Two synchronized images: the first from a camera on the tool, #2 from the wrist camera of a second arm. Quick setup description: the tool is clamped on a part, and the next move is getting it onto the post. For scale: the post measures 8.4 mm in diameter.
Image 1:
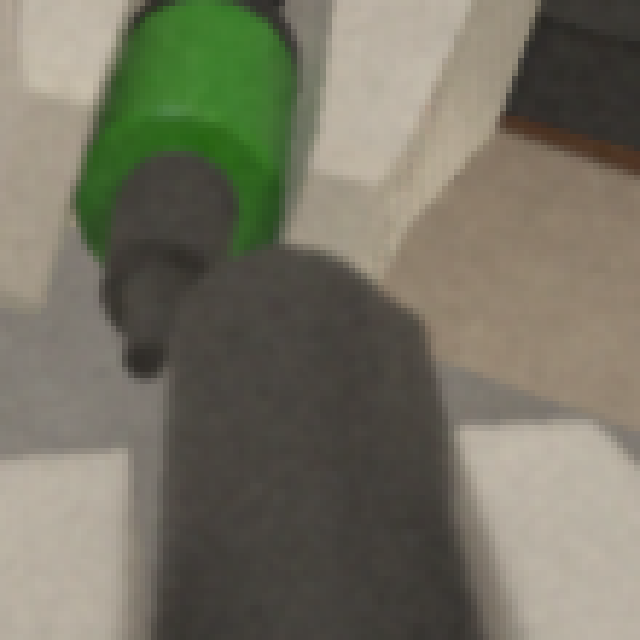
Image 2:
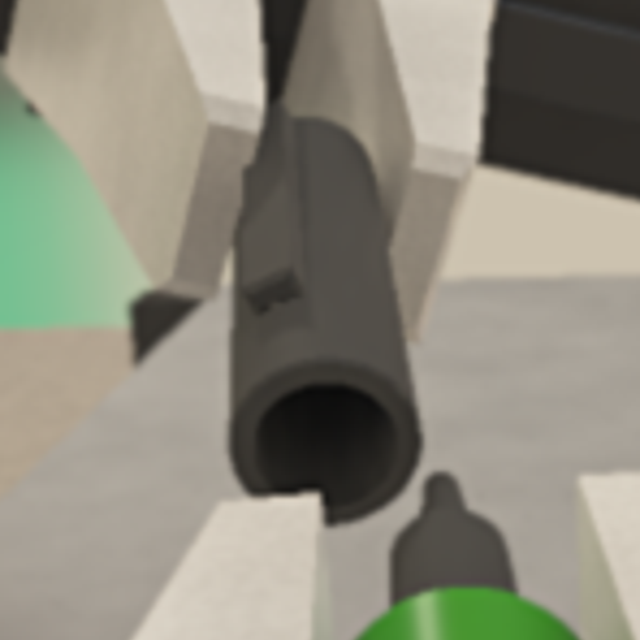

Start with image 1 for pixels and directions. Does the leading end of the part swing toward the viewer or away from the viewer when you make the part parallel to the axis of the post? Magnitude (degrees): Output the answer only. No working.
toward, 4°

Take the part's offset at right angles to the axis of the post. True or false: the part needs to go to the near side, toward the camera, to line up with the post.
False

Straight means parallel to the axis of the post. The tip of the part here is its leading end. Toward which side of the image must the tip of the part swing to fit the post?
Right

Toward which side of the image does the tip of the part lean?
Left
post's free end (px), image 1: (144, 361)
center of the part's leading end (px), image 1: (284, 352)
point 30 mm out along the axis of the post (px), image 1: (84, 633)
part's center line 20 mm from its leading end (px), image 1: (295, 500)
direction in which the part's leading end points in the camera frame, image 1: [0.07, -0.32, 0.95]
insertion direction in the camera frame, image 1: [0.13, -0.37, 0.92]
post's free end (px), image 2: (440, 487)
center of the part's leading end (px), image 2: (325, 446)
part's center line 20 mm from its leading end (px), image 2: (315, 319)
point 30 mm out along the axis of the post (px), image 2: (422, 323)
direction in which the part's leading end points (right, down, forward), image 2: [0.04, 0.44, -0.90]
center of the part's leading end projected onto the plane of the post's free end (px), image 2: (325, 451)
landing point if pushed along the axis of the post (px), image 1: (284, 347)

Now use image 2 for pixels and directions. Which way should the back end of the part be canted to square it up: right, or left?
It should be canted right.

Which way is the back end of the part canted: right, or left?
It's canted left.

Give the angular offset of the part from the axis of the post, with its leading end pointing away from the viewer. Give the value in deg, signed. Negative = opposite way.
4

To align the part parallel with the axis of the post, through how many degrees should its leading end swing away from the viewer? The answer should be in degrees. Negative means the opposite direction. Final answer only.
-4
